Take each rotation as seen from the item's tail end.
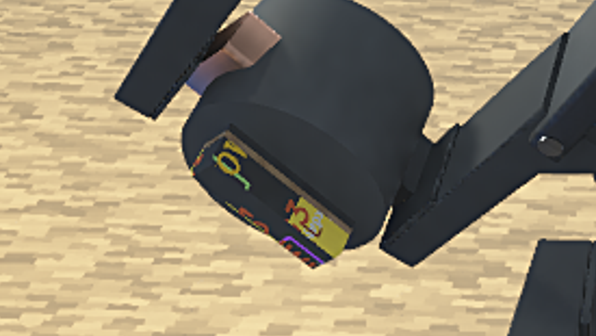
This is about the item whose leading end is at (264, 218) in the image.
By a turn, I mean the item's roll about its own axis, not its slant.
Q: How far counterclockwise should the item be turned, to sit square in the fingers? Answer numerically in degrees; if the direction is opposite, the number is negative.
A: -11
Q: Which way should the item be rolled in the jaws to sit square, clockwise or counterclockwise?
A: Clockwise
